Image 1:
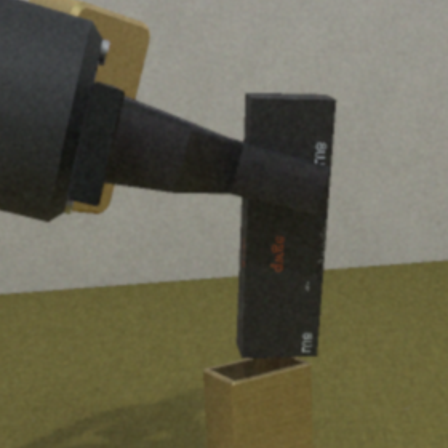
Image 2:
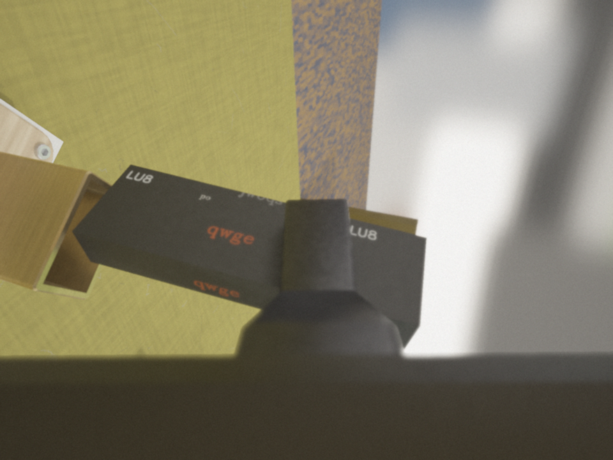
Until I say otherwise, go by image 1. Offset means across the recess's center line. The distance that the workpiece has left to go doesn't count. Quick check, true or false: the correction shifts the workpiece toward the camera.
True

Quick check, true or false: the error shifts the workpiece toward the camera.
False

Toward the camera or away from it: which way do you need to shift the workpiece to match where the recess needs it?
Toward

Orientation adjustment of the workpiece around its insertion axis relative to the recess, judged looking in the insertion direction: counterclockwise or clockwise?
counterclockwise

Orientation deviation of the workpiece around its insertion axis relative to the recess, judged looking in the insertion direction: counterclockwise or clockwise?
clockwise

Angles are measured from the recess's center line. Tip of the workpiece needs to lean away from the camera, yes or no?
No

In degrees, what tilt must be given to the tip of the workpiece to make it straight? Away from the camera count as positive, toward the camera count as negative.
-6°

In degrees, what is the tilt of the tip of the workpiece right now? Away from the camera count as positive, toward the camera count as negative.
+6°

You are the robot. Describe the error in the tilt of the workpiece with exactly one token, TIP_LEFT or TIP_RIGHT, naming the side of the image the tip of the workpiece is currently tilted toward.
TIP_LEFT

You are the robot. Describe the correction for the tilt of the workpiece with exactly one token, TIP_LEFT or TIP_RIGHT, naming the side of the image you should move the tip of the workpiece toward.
TIP_RIGHT

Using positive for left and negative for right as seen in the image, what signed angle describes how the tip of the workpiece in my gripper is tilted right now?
5°

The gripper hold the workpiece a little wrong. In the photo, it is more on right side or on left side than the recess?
Right side

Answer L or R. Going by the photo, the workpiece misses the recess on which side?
R
